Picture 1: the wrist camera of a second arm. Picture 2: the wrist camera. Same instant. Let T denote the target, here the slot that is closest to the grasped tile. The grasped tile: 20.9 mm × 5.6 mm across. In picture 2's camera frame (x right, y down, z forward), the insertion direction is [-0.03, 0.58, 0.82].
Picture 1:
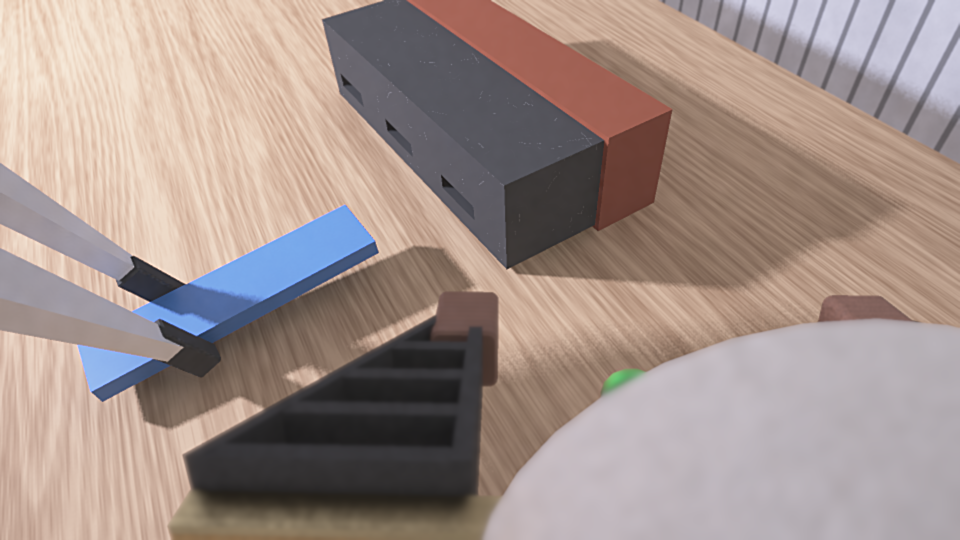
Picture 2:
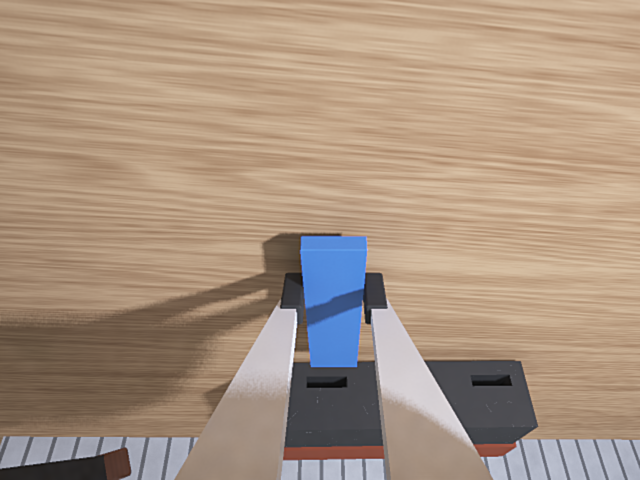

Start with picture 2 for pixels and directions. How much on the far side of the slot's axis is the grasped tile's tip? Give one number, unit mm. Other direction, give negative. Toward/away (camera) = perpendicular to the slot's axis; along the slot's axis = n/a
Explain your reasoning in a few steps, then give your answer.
Picture 2: tip at (333, 361), slot at (326, 382)
Picture 1: tip at (362, 228), slot at (457, 196)
Let g be the gap along the axis, d the offset away from picture 2's camera, and s the offset to the right in picture 2
s ≈ 2.6 mm
In picture 2 it looks 9.4 mm out along the axis: 0.33 g + 0.94 d - 0.01 s = 9.4
In picture 1 it looks 31.9 mm out along the axis: 0.94 g + 0.26 d + 0.24 s = 31.9
Solving: g = 33.8 mm, d = -1.8 mm
So: -1.8
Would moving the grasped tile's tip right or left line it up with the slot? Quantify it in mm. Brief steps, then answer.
Tip at (333, 361), slot at (326, 382)
Gap along the axis ≈ 34.0 mm
Pushed straight in, it lands at (331, 386)
Its miss has a component of 5.0 px right
Scale that way ≈ 1.92 px/mm
Offset = 5.0 / 1.92 = 2.6 mm
So: left, 2.6 mm
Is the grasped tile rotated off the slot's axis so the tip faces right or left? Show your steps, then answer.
Tip at (333, 361)
50 mm back along its center line: (333, 303)
If it were straight, that would be at (338, 310)
The difference has a component of 5.0 px left
At about 2.67 px/mm, that's 5.0 / 2.67 = 1.9 mm
Its back end leans asin(1.9 / 50) = 2° that way, so its tip points right
So: right
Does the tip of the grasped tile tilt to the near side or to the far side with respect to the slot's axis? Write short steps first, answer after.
Tip at (333, 361)
50 mm back along its center line: (333, 303)
If it were straight, that would be at (338, 310)
The difference has a component of 6.7 px to the far side
At about 2.37 px/mm, that's 6.7 / 2.37 = 2.8 mm
Its back end leans asin(2.8 / 50) = 3° that way, so its tip points to the near side
So: near side
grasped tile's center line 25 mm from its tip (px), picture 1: (290, 265)
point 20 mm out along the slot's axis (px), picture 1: (405, 219)
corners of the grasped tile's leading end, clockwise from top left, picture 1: (345, 204), (375, 240), (379, 252), (349, 216)
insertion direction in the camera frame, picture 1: [0.84, -0.42, 0.34]
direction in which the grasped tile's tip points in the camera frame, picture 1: [0.82, -0.48, 0.31]
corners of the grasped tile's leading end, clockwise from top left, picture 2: (311, 355), (356, 355), (356, 366), (310, 366)
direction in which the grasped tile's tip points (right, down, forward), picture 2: [0.00, 0.63, 0.78]
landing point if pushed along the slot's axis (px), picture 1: (453, 188)
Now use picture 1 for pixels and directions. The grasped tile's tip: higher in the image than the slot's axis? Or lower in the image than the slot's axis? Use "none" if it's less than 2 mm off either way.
higher
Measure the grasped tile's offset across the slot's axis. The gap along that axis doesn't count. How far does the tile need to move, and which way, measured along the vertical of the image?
3.2 mm toward the bottom
